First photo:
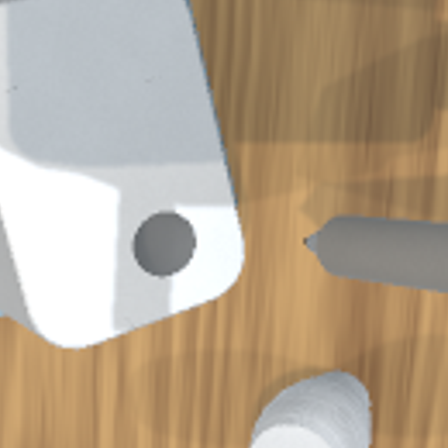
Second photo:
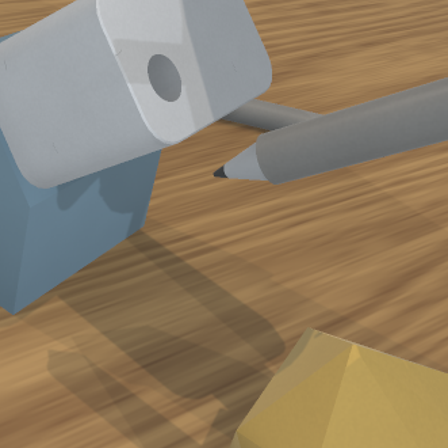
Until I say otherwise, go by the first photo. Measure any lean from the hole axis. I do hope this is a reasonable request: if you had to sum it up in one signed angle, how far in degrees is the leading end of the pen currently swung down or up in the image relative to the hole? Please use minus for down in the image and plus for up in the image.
-5°
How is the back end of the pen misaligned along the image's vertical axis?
Tilted up
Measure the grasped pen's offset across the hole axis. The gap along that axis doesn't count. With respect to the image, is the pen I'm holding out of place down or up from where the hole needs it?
up
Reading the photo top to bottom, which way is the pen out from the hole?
Toward the top
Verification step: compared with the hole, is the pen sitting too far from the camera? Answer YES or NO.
YES
